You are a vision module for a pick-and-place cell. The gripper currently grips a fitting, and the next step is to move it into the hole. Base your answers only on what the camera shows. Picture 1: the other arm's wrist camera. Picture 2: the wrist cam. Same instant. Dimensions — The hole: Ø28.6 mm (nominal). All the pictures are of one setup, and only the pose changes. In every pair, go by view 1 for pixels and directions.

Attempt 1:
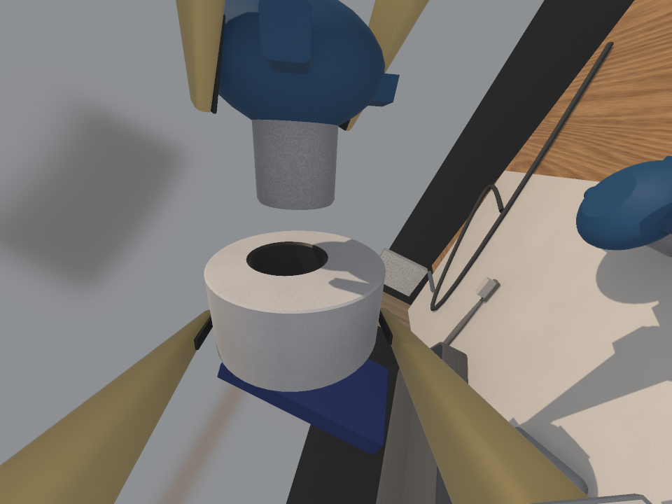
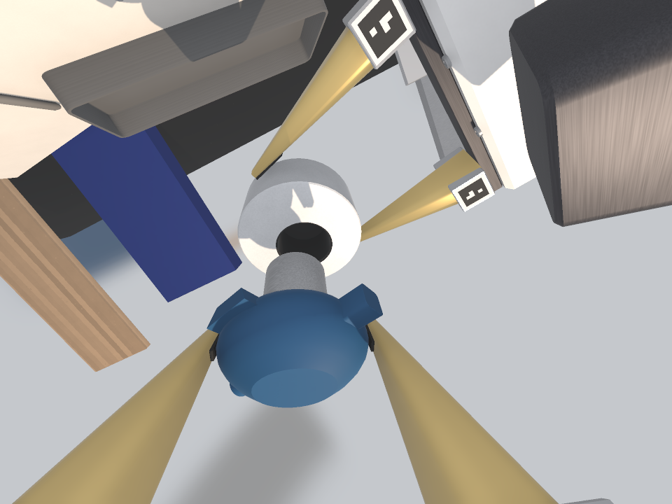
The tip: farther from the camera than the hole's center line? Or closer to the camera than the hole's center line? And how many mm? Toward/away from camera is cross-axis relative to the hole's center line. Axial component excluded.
3.4 mm farther
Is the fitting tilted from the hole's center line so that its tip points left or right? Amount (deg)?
0.3 degrees left
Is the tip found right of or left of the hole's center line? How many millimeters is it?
3.4 mm right
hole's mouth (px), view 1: x=288, y=256
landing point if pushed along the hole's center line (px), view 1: x=297, y=252
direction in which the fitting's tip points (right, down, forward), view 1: [-0.06, 0.91, 0.40]
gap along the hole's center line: 20.7 mm

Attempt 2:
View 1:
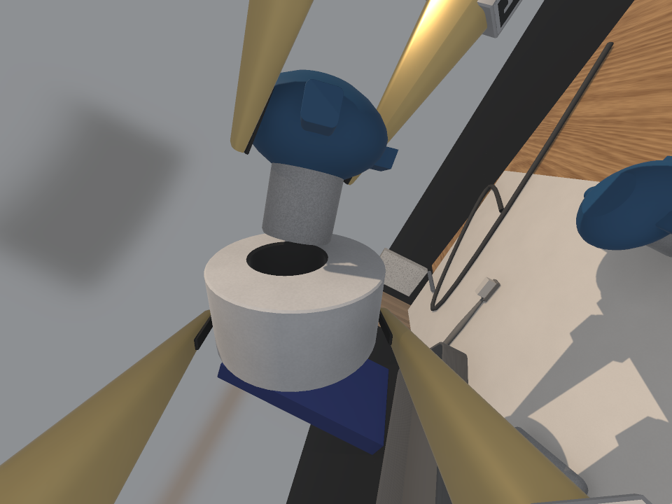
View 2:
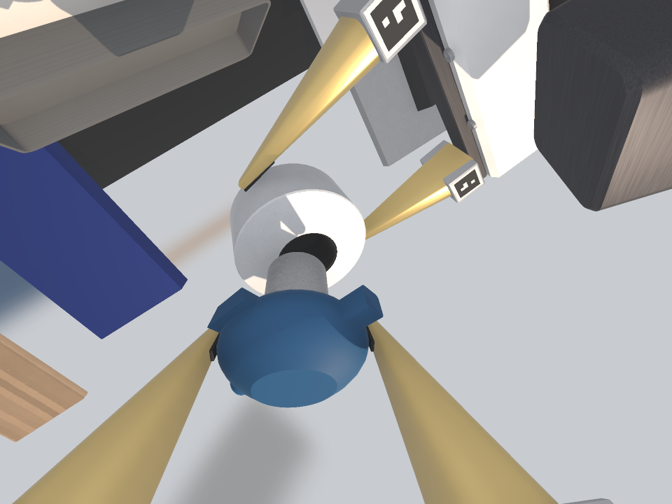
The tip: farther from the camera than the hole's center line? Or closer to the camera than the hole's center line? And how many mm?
6.9 mm farther
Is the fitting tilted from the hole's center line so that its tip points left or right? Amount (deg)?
10.8 degrees left
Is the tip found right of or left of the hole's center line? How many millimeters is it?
3.4 mm right
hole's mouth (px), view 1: x=288, y=256
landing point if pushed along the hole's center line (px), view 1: x=296, y=249
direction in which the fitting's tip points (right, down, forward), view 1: [-0.21, 0.96, 0.20]
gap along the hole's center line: 5.5 mm

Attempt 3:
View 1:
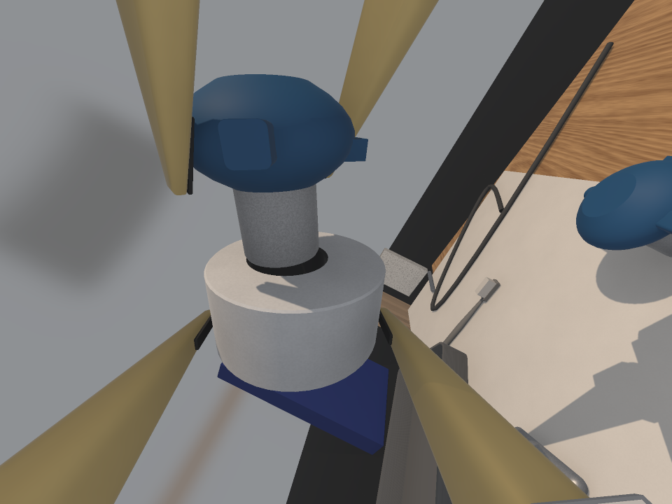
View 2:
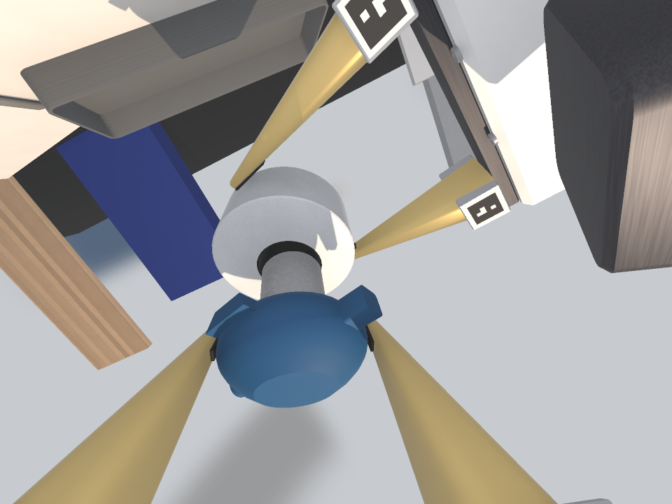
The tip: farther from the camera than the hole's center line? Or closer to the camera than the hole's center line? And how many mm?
0.7 mm farther
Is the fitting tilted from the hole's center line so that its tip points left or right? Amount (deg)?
3.9 degrees right
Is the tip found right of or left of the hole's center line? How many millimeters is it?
1.9 mm left
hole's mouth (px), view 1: x=288, y=256
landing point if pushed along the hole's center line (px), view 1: x=283, y=255
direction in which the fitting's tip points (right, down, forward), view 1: [0.01, 0.90, 0.43]
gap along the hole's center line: 1.9 mm

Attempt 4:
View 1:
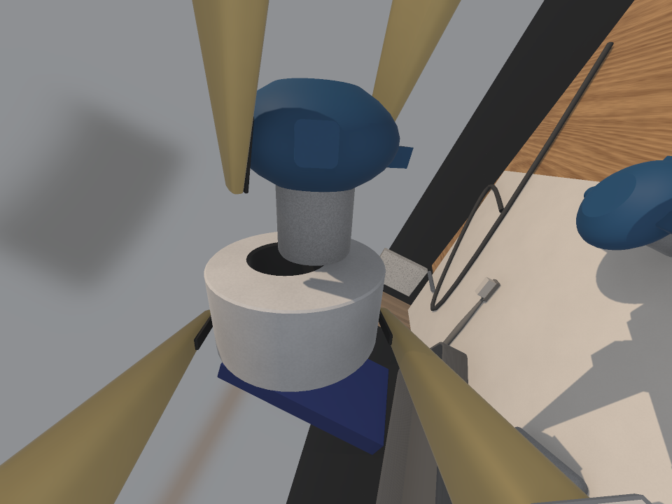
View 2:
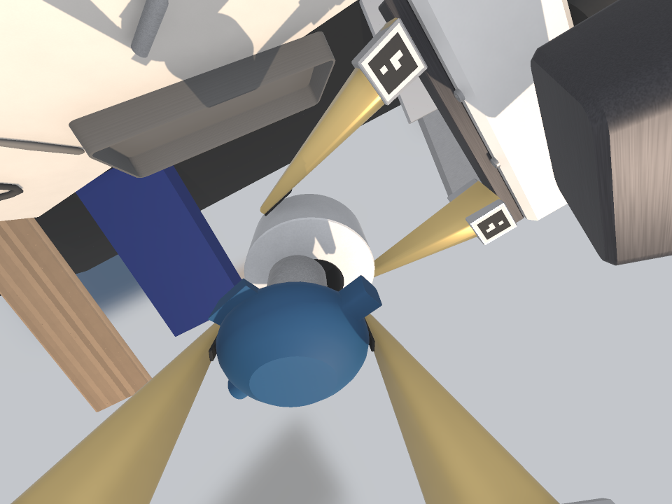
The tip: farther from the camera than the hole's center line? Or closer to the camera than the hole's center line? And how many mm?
1.2 mm farther
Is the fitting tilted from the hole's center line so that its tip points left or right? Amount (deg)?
0.0 degrees
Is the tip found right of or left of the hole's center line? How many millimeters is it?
10.0 mm right
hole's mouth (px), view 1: x=288, y=256
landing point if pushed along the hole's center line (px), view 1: x=314, y=254
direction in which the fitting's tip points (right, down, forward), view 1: [-0.05, 0.91, 0.40]
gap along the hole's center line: 1.9 mm
